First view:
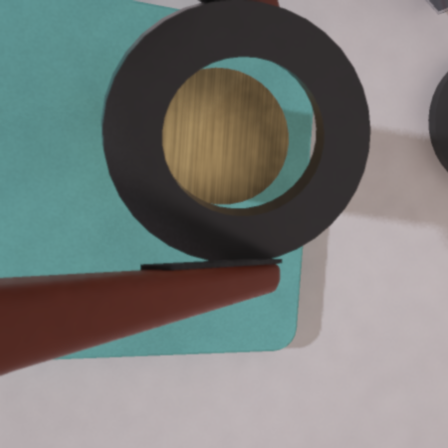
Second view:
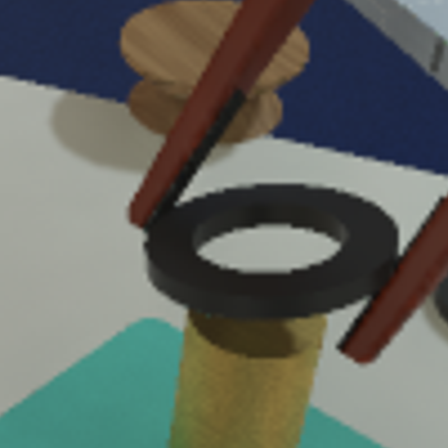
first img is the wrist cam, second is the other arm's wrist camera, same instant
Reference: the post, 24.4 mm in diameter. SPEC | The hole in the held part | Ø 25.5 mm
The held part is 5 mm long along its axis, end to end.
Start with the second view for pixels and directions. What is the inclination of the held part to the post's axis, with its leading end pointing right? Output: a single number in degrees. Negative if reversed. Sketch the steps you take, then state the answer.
Leading end at (268, 259)
10 mm back along its center line: (268, 207)
If it were straight, that would be at (277, 212)
The difference has a component of 10.4 px left
At about 6.11 px/mm, that's 10.4 / 6.11 = 1.7 mm
Its rear end leans asin(1.7 / 10) = 10° that way, so its leading end points right
So: 10
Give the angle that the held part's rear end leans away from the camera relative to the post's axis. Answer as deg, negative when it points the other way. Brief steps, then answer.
If it were straight, the held part would be seen about 54° from end-on
It's seen about 62° from end-on
Its rear end leans 62 - 54 = 8° farther from the camera, so its leading end points closer to the camera
So: 8
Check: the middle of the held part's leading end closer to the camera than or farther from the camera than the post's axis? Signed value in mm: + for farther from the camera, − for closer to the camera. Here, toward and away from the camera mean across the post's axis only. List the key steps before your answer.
The second view: leading end at (268, 259), post at (256, 314)
The first view: leading end at (241, 133), post at (223, 136)
Let g be the gap along the axis, d the offset away from the second view's camera, and s the offset to the right in the second view
s ≈ 0.3 mm
In the second view it looks 9.6 mm out along the axis: 0.78 g + 0.62 d = 9.6
In the first view it looks 2.9 mm out along the axis: 0.23 g - 0.91 d - 0.33 s = 2.9
Solving: g = 12.4 mm, d = -0.2 mm
So: -0.2
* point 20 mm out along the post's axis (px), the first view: (253, 135)
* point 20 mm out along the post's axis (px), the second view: (273, 223)
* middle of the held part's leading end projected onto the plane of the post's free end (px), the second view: (258, 315)
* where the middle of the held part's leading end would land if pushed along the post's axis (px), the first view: (223, 135)
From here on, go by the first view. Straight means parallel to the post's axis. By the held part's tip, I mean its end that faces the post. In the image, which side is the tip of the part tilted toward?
Right
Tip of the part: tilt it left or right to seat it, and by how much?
Left by 3°
